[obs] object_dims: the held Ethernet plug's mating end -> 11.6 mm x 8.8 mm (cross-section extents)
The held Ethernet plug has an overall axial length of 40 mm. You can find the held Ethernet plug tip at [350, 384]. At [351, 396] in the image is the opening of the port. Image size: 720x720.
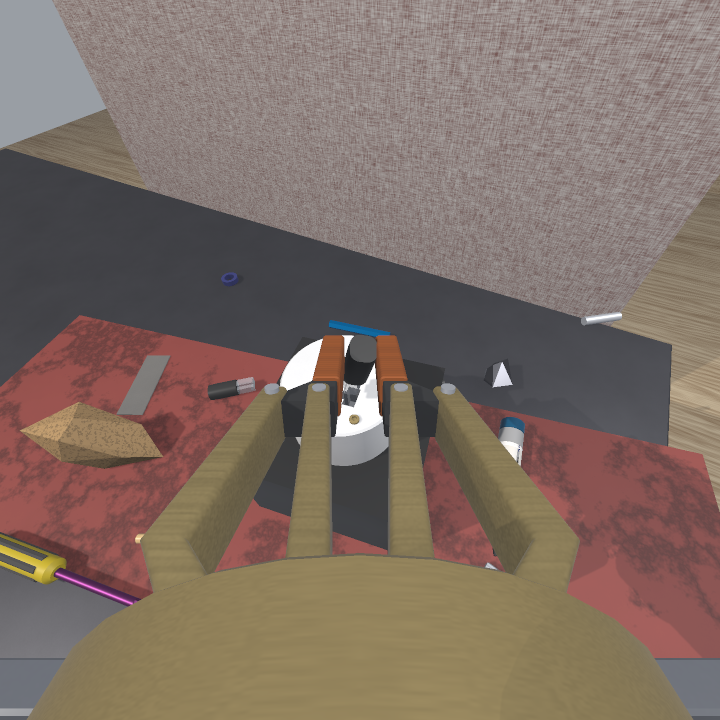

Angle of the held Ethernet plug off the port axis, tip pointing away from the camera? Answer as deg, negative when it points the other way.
13.8
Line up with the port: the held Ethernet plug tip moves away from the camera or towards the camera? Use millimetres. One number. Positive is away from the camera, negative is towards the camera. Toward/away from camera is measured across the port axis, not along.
0
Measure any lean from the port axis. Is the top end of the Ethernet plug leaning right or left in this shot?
Right.
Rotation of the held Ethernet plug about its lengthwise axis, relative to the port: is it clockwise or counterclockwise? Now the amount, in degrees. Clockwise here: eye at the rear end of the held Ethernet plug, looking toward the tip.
Counterclockwise, 17.6°
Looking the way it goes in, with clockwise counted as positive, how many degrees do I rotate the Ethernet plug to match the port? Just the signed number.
+17.6
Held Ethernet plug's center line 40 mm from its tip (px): [363, 348]
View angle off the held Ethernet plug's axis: 23.6°
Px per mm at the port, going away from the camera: 1.5
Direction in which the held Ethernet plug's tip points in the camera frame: [-0.16, 0.44, 0.89]
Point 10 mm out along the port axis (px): [350, 386]
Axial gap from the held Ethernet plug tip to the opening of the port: 12 mm
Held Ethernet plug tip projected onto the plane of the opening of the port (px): [351, 396]
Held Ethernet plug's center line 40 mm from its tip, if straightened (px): [344, 331]
